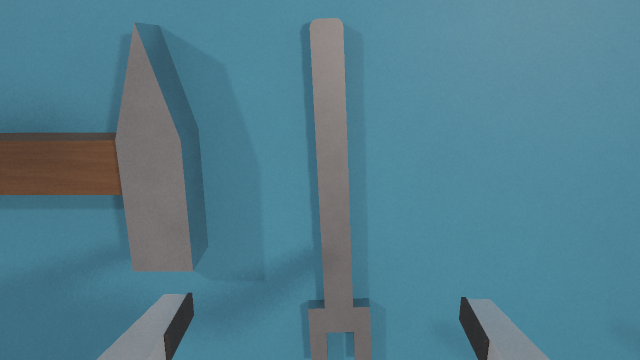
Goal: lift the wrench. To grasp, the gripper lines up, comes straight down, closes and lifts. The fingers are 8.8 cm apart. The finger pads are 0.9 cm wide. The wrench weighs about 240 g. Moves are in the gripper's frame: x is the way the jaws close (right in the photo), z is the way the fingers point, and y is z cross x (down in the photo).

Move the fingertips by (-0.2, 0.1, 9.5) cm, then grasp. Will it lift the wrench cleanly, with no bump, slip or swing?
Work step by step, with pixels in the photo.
Open fingertips: (241, 209) and (407, 211)
Their height above the table: 0.5 cm
Way in: clear.
The fingers overlap it by 0.4 cm from their tips.
Width at the pads: 1.6 cm
Once gripped, the pads press on it head-on.
Weight: about 240 g
Center of mass: (335, 222), 0.7 cm horizontally from the middle of where it's gripped
The pads can hold that.
Answer: Yes.
